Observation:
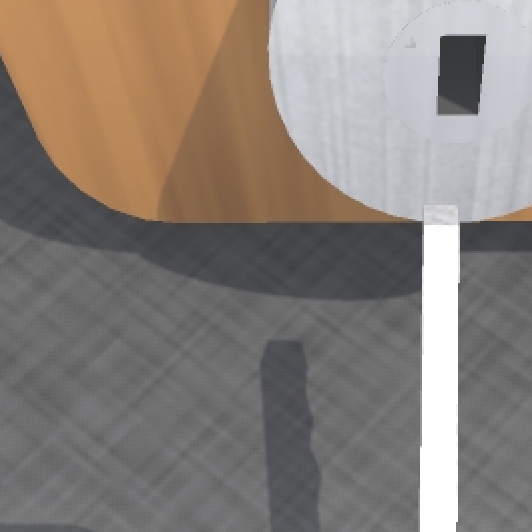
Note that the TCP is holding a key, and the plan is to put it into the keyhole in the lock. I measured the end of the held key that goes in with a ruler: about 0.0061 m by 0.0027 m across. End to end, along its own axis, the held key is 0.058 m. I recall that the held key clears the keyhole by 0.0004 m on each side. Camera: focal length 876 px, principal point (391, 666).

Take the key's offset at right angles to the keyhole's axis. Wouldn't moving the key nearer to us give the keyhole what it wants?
Yes
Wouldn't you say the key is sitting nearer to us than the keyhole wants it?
No
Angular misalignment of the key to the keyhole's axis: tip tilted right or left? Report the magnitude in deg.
2 degrees right
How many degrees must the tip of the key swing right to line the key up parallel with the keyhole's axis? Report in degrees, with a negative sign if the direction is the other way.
-2
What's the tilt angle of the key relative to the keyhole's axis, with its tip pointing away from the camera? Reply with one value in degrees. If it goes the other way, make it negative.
-12
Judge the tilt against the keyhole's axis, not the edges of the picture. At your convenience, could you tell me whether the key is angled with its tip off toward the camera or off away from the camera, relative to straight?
Toward
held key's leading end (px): (439, 211)
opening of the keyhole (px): (460, 77)
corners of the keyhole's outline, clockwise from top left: (440, 35), (486, 34), (478, 115), (436, 115)
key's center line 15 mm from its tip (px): (437, 392)
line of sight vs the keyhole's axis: 40 degrees
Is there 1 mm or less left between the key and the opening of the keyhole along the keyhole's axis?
no
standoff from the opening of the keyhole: 9 mm
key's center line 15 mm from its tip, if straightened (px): (443, 372)
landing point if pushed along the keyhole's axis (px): (437, 122)
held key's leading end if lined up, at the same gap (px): (462, 170)
